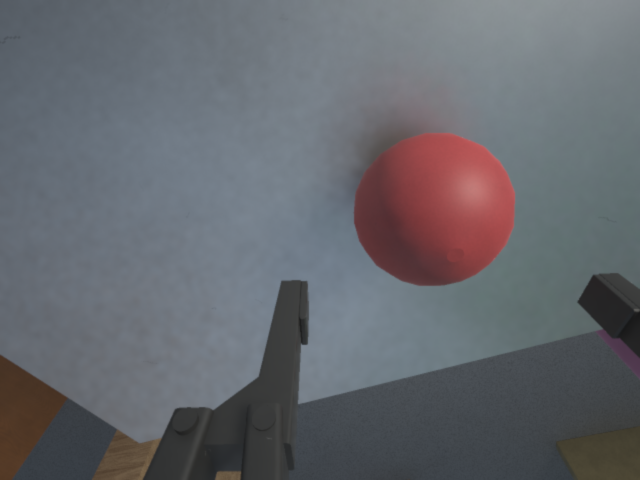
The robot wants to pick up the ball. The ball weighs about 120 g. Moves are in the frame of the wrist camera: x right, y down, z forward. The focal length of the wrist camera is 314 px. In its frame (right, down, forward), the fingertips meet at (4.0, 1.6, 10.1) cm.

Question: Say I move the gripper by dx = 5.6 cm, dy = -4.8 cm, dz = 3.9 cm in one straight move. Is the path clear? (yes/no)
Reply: no
